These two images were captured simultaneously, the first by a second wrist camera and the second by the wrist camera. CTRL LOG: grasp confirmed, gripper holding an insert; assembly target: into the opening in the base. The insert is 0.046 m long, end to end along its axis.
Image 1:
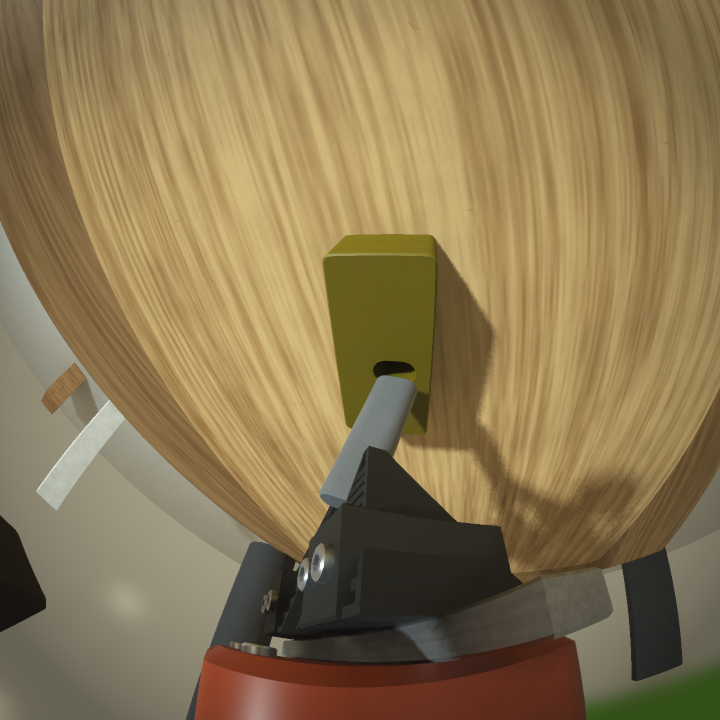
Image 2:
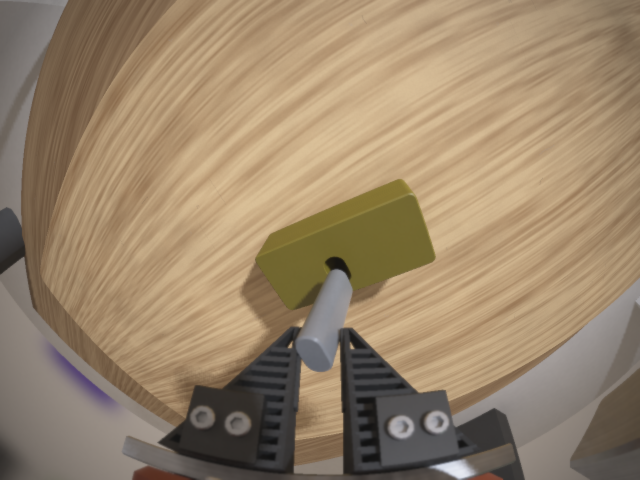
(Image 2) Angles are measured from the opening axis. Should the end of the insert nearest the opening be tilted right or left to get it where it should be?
left
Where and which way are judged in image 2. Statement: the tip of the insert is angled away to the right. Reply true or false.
true
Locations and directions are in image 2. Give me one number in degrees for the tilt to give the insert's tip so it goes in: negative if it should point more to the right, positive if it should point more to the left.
+8°
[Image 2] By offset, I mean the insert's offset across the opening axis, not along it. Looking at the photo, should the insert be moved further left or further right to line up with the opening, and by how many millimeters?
Further left, 1.4 mm
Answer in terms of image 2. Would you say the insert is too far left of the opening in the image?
No
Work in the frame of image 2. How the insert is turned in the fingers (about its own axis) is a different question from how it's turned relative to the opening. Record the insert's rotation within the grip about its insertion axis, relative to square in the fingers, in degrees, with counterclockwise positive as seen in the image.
+26°
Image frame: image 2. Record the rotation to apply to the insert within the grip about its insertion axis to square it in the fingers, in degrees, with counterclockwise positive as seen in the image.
-26°
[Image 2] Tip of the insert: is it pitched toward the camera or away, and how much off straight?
Away, 7°
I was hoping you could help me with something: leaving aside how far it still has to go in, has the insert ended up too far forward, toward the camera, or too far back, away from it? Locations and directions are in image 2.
back
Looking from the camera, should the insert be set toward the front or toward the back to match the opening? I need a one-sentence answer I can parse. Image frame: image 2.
It should be set toward the front.
